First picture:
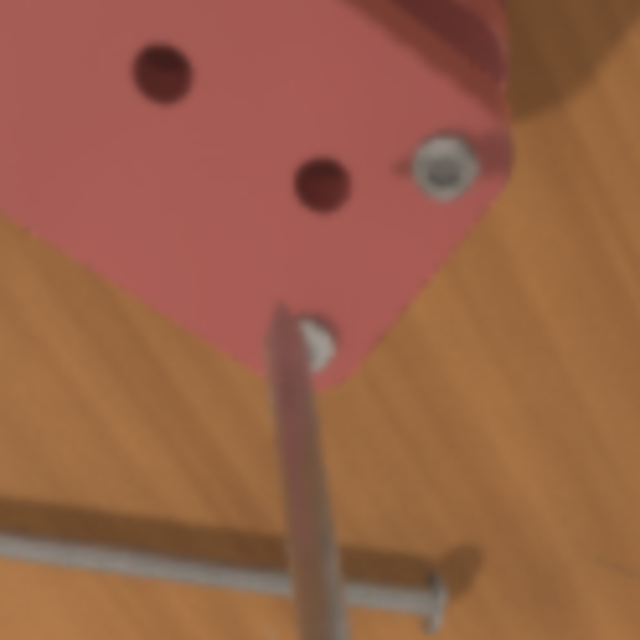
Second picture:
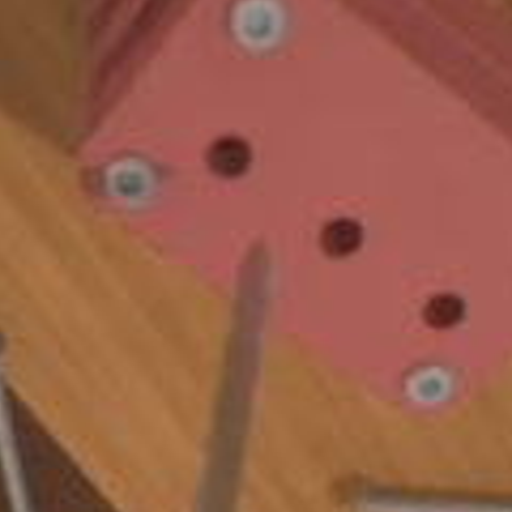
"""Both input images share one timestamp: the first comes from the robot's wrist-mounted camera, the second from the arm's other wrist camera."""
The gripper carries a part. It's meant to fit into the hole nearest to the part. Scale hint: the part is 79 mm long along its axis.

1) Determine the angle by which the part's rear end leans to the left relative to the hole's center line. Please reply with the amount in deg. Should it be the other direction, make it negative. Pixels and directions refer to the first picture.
-8

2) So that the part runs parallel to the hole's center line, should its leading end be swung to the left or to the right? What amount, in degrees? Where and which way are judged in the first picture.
Right, 8 degrees

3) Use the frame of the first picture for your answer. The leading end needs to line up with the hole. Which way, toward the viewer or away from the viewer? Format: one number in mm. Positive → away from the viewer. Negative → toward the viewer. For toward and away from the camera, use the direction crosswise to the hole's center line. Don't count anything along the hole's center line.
-1.1

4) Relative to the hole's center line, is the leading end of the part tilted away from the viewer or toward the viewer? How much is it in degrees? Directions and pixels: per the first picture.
Toward, 1 degree
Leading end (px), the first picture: (280, 302)
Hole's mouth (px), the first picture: (322, 185)
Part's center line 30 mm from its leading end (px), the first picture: (315, 568)
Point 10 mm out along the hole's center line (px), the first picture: (318, 253)
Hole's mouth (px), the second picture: (228, 157)
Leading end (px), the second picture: (261, 239)
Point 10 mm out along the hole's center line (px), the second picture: (230, 214)
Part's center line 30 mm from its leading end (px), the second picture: (227, 437)
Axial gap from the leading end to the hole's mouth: 15.3 mm
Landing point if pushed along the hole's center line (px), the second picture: (256, 150)
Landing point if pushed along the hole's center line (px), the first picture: (289, 195)

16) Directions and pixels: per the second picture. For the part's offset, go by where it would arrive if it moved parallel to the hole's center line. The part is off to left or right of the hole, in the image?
Right

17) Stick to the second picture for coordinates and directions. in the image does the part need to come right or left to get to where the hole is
left

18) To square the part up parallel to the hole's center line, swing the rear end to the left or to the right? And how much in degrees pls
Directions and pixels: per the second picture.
Right, 7 degrees

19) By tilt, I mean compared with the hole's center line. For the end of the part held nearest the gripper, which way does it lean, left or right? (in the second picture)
left
